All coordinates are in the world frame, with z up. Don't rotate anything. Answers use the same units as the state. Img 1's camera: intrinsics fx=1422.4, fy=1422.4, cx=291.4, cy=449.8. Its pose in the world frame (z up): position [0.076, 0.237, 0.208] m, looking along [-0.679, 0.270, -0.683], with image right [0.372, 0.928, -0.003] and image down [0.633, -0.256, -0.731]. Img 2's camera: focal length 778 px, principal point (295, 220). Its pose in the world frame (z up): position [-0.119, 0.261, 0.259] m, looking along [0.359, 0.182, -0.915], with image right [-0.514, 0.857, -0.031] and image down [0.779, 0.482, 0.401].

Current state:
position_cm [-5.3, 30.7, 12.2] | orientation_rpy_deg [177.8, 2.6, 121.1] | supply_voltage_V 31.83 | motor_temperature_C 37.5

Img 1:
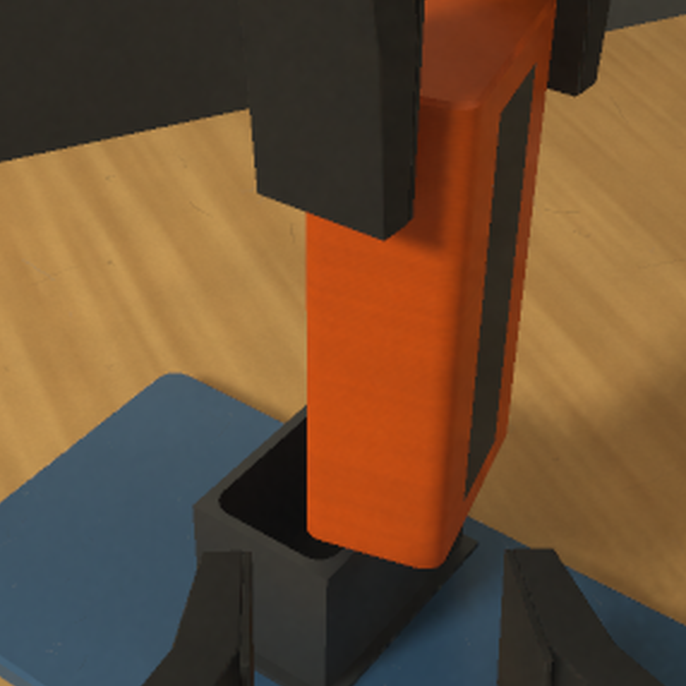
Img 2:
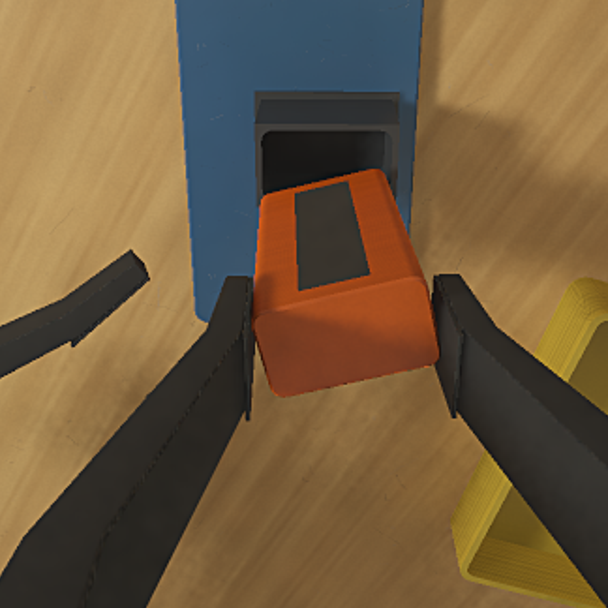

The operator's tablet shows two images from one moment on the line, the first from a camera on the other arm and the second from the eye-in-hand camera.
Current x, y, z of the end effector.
[-5.3, 30.7, 12.2]

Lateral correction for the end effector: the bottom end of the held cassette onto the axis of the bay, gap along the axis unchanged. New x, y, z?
[-6.3, 30.0, 12.2]

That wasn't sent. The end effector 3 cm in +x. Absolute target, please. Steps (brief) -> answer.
Now at [-5.3, 30.7, 12.2]
Move by [3.0, 0.0, 0.0]
x: -5.3 + 3.0 = -2.3
y: 30.7 + 0.0 = 30.7
z: 12.2 + 0.0 = 12.2
=> [-2.3, 30.7, 12.2]
